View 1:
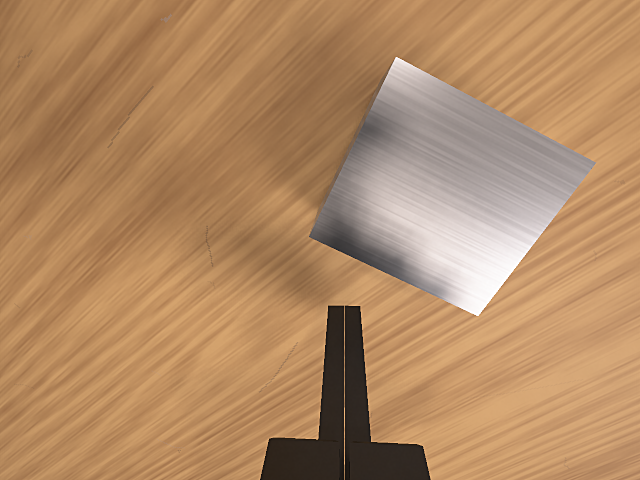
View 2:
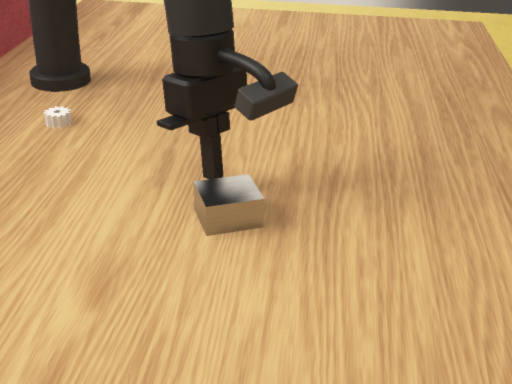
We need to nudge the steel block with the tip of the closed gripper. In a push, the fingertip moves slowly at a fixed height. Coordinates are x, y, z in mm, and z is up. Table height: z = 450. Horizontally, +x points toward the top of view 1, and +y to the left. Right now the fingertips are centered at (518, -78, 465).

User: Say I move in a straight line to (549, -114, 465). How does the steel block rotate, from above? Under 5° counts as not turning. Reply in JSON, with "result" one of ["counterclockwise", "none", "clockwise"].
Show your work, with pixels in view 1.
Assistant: The push goes from (344, 325) to (444, 259).
In view 1, it goes mostly right.
The center of mass is at (426, 192).
The push's line passes below the center of mass.
Pushing right, below the center of mass, turns it counterclockwise.
Answer: {"result": "counterclockwise"}
